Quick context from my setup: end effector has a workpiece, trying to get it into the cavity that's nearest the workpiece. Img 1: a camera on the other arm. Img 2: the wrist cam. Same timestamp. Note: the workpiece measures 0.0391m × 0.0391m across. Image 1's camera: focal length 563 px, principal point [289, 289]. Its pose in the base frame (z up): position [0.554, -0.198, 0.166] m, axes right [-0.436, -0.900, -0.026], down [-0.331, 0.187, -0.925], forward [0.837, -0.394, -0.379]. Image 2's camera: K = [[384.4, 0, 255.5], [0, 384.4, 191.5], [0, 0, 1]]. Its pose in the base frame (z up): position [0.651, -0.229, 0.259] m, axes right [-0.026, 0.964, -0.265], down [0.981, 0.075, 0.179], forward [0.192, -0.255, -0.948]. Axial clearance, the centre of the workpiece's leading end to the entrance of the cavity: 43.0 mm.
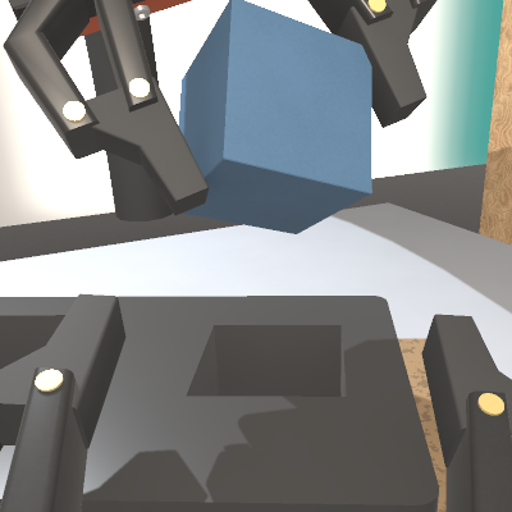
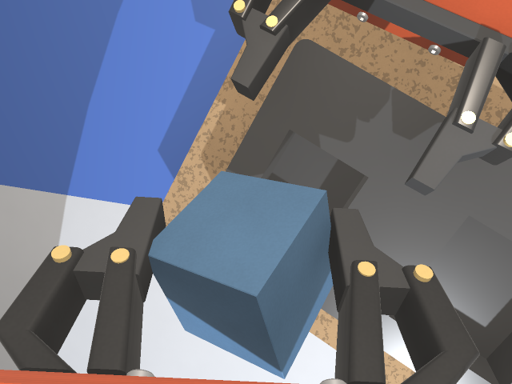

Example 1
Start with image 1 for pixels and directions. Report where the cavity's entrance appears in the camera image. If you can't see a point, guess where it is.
[272, 356]
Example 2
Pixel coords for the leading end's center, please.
[266, 203]
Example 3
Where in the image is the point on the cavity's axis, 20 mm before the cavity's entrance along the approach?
[269, 291]
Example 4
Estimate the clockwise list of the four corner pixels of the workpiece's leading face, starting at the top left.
[223, 158], [372, 193], [296, 234], [172, 211]
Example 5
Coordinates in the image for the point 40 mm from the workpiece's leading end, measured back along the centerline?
[271, 66]
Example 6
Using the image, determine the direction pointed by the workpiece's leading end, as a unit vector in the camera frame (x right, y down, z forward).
[-0.03, 0.98, -0.21]
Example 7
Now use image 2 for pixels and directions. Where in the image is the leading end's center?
[280, 223]
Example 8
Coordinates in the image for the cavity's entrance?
[304, 191]
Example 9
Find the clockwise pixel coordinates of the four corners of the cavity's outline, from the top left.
[289, 129], [368, 177], [318, 250], [246, 203]
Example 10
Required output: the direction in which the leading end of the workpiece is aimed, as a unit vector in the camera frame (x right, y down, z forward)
[0.51, -0.60, 0.61]
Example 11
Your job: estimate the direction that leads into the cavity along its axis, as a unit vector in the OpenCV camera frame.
[0.26, -0.18, 0.95]
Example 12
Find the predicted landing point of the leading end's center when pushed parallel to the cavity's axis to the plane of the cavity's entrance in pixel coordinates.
[299, 199]
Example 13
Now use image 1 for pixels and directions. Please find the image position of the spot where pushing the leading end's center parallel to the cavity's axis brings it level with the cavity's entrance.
[272, 348]
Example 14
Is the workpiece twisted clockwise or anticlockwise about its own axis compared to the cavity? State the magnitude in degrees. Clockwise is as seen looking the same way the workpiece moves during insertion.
Anticlockwise, 30.4°
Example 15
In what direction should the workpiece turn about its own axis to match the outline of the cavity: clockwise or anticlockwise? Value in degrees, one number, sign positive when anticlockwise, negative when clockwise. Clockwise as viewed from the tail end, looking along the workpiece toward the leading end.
-30.4
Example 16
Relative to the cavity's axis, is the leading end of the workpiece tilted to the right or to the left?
Left
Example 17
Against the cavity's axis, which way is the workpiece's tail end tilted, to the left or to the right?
Right
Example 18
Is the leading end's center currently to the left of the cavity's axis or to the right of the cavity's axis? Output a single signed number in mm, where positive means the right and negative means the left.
0
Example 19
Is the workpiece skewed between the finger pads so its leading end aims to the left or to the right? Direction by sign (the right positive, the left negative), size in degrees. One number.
-29.1
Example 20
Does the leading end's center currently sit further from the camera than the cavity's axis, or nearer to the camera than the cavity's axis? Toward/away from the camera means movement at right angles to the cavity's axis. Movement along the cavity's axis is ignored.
Further
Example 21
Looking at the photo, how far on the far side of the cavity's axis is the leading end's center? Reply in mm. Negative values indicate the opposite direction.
+5
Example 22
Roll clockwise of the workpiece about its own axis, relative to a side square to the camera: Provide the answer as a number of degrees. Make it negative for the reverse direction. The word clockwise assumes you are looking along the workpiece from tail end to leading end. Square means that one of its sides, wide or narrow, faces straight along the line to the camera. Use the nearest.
-24.6
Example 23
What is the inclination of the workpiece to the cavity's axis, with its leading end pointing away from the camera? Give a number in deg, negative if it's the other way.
-34.3
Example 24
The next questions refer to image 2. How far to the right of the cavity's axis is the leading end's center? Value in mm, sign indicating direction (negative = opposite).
-2
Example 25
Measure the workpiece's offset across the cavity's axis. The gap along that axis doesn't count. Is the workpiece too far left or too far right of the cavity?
left
